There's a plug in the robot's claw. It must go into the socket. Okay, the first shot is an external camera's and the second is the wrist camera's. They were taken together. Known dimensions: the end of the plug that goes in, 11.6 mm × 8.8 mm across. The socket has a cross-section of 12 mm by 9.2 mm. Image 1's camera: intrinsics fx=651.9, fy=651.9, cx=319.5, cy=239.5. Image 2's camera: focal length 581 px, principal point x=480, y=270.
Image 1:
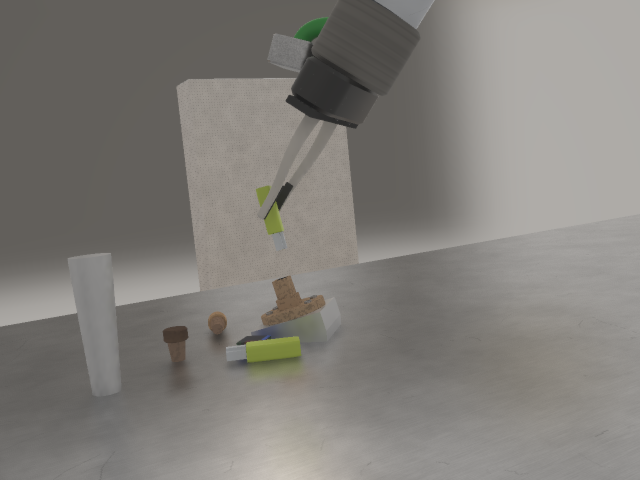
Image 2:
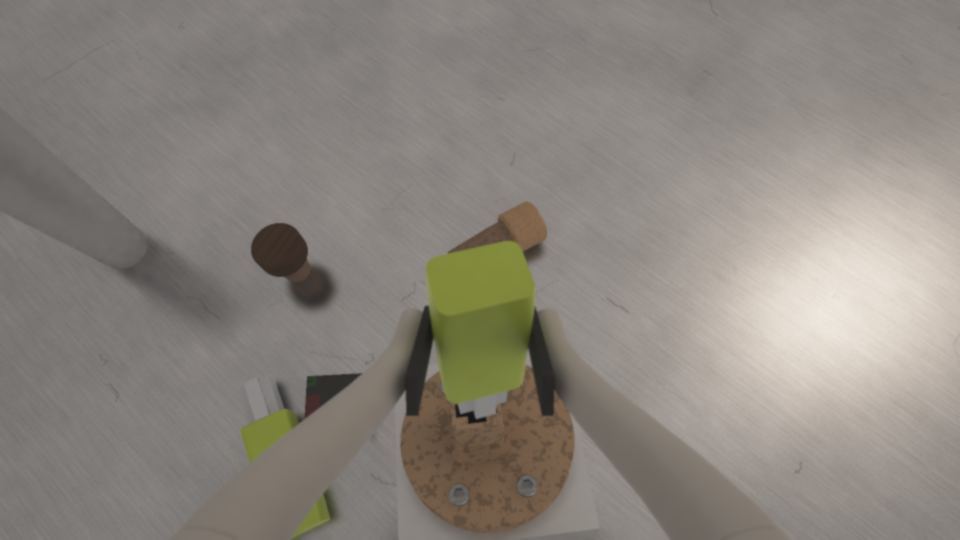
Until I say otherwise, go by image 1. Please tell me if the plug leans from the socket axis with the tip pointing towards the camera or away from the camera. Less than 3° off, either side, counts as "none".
none
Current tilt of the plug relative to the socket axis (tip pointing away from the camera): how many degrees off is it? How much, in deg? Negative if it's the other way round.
-2.2
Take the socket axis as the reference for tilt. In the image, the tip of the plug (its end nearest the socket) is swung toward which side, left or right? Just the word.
left
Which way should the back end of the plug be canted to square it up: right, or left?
It should be canted left.
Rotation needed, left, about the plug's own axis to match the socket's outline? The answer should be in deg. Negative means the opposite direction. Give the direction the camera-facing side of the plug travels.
8.9
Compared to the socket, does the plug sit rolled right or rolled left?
right
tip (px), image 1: x=281, y=249
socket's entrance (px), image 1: x=281, y=278
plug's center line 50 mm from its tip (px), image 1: x=265, y=193
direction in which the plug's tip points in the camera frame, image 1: [0.27, 0.96, 0.00]
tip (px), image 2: x=479, y=395
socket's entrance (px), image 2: x=475, y=403
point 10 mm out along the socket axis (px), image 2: x=473, y=390
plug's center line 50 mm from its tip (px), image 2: x=479, y=292
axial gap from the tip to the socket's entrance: 23 mm
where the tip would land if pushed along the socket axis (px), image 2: x=484, y=428
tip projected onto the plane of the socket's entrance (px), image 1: x=289, y=275
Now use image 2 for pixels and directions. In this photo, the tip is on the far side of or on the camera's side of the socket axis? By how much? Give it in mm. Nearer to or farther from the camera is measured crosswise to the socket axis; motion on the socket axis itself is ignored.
camera's side, 8 mm
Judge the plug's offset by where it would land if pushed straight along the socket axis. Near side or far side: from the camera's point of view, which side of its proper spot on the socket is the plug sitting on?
Near side
